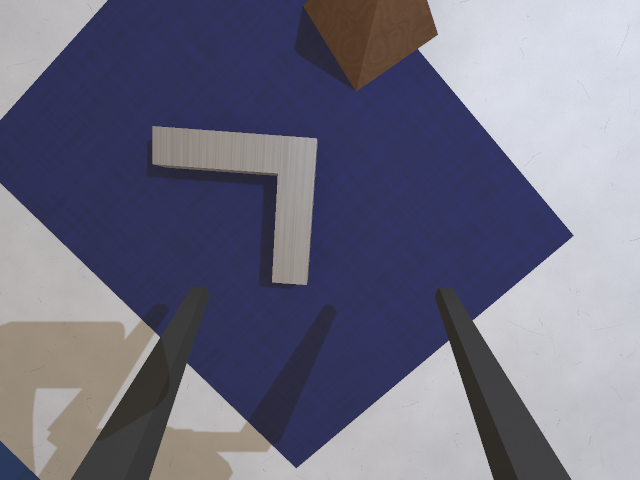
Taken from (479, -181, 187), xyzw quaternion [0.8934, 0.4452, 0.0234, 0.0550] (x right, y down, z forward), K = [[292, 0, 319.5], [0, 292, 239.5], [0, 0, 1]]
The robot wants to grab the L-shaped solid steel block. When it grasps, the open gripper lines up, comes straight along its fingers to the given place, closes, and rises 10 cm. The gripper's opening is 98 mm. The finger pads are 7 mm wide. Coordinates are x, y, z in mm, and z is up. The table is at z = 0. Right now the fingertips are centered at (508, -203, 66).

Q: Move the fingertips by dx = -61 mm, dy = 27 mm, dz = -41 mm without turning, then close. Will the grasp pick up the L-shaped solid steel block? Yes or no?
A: No

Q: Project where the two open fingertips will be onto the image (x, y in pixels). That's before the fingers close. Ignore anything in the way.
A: (203, 151) and (384, 151)

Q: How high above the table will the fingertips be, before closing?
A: 25 mm

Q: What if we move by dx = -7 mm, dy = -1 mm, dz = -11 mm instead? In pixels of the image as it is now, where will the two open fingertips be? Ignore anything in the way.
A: (205, 272) and (416, 273)

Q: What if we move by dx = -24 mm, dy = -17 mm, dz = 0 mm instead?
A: (141, 269) and (371, 270)

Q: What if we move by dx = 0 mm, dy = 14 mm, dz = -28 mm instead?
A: (249, 258) and (438, 259)

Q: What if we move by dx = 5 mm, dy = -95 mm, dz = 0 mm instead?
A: (54, 419) and (269, 421)
